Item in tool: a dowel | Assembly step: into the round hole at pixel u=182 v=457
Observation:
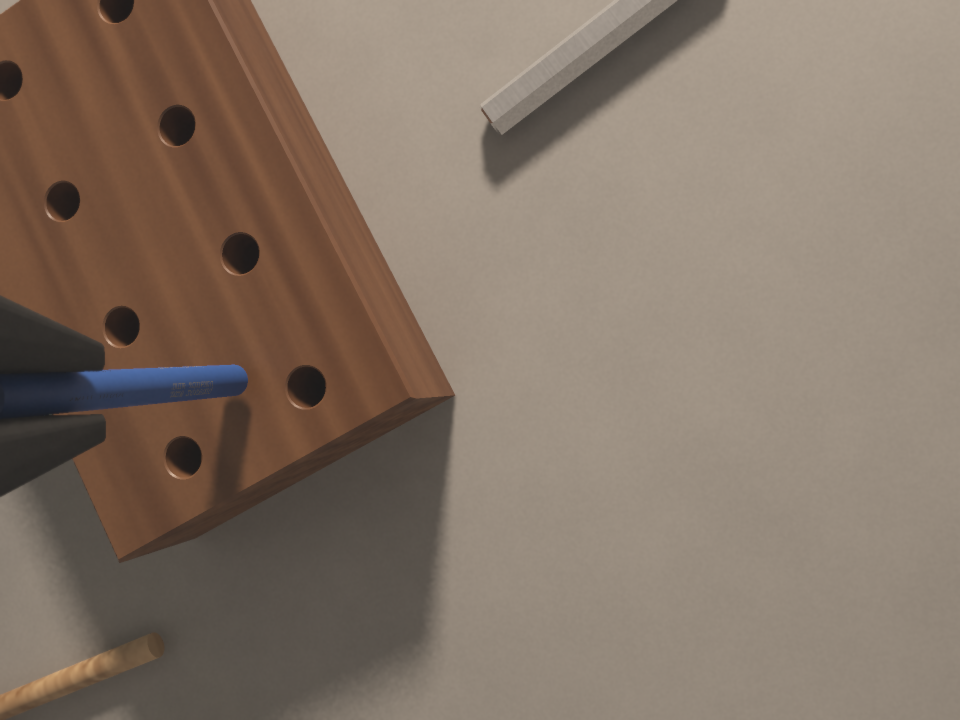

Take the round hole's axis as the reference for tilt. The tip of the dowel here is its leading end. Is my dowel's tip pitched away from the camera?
No.
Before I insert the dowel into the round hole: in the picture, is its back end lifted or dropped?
Dropped
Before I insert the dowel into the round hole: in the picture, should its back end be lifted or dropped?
Lifted
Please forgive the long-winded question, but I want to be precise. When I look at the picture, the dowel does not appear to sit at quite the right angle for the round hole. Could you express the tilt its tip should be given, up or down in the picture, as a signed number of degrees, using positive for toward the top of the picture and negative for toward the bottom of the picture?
-2°
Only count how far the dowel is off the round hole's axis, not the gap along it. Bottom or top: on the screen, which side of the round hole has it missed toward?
top
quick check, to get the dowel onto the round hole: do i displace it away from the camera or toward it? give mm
away from the camera, 11 mm
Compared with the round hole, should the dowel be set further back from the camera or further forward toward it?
Further back
